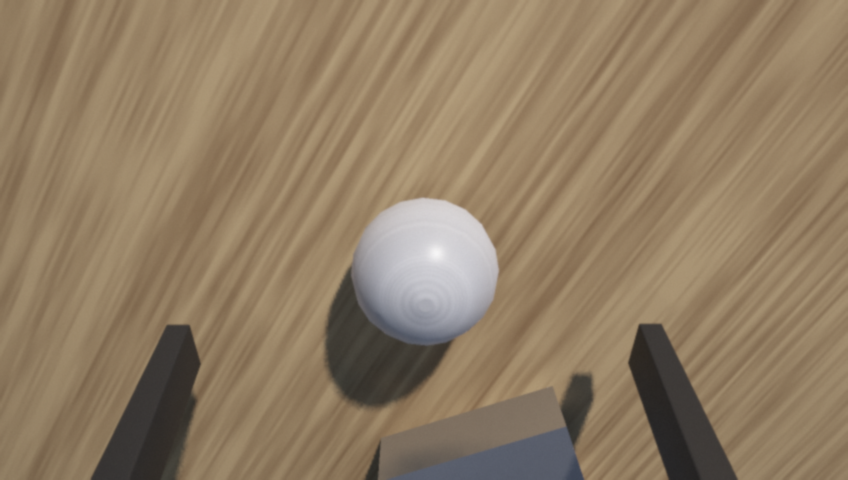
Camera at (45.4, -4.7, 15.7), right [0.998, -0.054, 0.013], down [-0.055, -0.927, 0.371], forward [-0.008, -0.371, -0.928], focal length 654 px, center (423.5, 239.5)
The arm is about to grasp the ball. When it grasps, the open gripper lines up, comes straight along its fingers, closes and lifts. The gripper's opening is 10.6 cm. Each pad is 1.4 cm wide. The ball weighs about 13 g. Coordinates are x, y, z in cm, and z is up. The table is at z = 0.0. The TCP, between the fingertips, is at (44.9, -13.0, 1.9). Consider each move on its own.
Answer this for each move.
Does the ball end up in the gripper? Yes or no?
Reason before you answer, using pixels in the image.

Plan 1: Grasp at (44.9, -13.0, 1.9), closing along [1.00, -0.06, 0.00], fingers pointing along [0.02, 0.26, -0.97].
Open fingertips: (195, 345) and (633, 344)
Their height above the table: 1.9 cm
Way in: clear.
The fingers overlap it by 0.7 cm from their tips.
They meet a corner or a slope.
That's too steep for friction to hold.
Answer: No

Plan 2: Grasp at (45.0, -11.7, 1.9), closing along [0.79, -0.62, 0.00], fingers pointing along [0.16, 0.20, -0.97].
Open fingertips: (214, 173) and (587, 404)
Their height above the table: 1.9 cm
Way in: clear.
The fingers overlap it by 1.3 cm from their tips.
Width at the pads: 3.2 cm
Once gripped, the pads press on it about 15° from head-on.
Weight: about 13 g
Center of mass: (424, 271)
The pads can hold that.
Answer: Yes

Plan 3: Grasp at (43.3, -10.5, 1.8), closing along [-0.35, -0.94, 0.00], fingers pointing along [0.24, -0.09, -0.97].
Open fingertips: (288, 432) and (404, 21)
Their height above the table: 1.8 cm
Way in: clear.
The fingers overlap it by 0.6 cm from their tips.
They only catch its edge, so the first finger pushes it aside.
Answer: No

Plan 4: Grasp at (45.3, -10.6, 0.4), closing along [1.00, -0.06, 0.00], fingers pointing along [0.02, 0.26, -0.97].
Open fingertips: (214, 229) and (637, 229)
Their height above the table: 0.4 cm
Way in: clear.
The fingers overlap it by 3.1 cm from their tips.
Width at the pads: 3.4 cm
Once gripped, the pads press on it head-on.
Weight: about 13 g
Center of mass: (424, 271)
The pads can hold that.
Answer: Yes

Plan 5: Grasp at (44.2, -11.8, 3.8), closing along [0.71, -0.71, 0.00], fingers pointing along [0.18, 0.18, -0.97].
Open fingertips: (162, 186) and (553, 479)
Their height above the table: 3.8 cm
Way in: clear.
Between the pads: nothing. They close 0.7 cm short of it.
Answer: No
